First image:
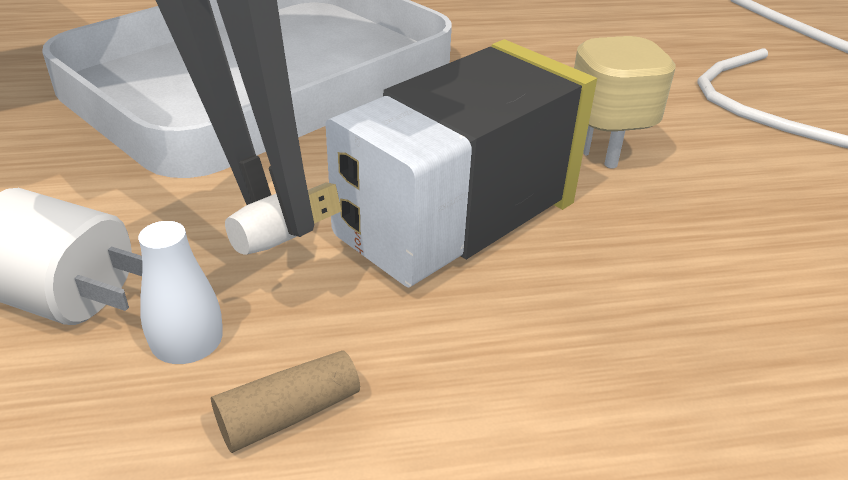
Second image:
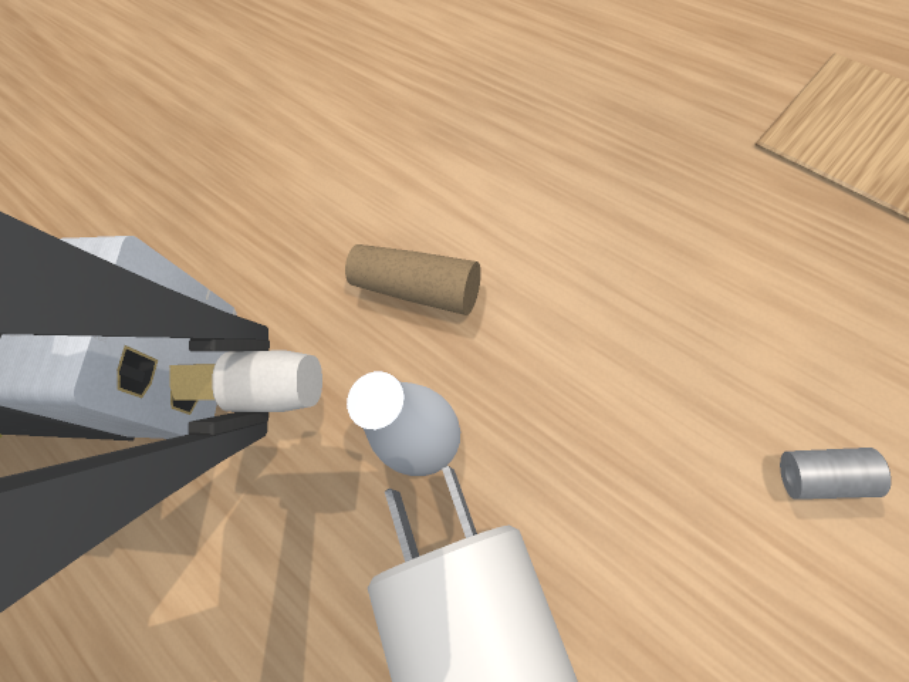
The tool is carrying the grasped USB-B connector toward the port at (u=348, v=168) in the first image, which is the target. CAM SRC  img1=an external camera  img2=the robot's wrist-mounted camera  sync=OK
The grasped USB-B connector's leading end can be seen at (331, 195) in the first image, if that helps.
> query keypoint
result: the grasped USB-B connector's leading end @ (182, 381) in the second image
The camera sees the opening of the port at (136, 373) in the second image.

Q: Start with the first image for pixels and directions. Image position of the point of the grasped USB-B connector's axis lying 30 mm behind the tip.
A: (238, 235)
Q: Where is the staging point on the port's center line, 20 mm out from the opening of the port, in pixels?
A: (289, 196)
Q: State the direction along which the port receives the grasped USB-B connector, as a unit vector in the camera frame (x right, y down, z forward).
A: [0.71, -0.41, 0.56]
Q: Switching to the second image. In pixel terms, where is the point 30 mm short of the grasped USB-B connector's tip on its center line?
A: (307, 380)
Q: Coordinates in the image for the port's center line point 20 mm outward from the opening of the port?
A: (222, 375)
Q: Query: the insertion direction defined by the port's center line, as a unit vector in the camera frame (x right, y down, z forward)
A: [-0.98, -0.01, 0.20]
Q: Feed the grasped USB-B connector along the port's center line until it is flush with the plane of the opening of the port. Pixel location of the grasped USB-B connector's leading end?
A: (156, 380)
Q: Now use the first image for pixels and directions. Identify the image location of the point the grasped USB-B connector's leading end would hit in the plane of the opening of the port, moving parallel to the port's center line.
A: (349, 187)
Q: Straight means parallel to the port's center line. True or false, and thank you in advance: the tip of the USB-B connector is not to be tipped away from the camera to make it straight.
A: True
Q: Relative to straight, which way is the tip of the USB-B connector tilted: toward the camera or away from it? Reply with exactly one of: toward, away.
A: away
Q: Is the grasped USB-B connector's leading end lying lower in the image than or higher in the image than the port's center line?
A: lower
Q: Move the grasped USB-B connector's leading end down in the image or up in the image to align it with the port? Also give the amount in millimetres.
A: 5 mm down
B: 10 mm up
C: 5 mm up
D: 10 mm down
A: C
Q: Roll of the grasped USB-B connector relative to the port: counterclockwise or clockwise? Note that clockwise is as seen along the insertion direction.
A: counterclockwise
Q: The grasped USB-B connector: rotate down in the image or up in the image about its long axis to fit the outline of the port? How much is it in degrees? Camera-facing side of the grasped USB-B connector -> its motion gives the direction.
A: down, 19.9°
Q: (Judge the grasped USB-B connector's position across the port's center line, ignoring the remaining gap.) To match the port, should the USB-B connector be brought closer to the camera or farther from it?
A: Closer
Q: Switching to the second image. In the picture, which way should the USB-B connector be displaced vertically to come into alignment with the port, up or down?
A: Up
